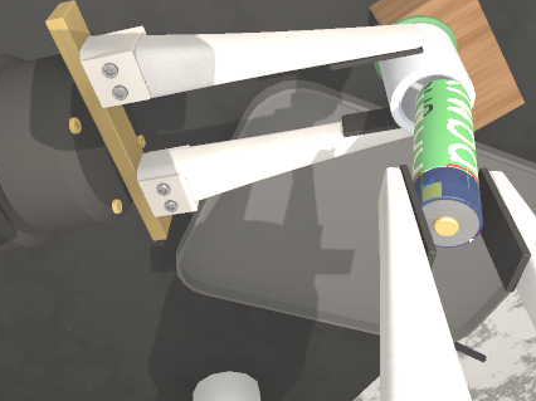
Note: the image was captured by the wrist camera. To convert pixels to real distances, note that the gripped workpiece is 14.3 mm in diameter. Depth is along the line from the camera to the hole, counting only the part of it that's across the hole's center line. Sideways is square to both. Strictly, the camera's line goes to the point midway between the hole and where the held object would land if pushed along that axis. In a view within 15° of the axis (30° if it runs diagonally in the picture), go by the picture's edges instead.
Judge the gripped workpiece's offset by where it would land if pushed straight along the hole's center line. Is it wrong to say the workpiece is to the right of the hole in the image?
No
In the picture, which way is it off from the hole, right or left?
right
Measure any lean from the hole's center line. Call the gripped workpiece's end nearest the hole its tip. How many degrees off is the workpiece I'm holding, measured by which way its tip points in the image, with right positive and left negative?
9°
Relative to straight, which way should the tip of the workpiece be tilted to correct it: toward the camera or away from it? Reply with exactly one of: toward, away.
toward
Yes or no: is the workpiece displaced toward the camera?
Yes
